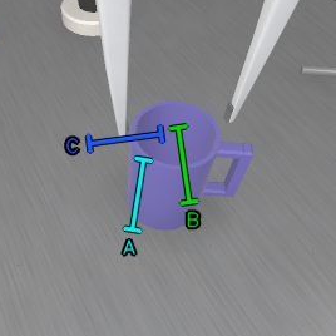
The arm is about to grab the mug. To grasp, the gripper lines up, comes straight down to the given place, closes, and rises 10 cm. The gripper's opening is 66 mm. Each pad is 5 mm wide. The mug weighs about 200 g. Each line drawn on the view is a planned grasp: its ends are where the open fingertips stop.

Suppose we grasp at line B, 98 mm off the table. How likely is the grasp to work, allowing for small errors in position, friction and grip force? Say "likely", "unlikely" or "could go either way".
unlikely
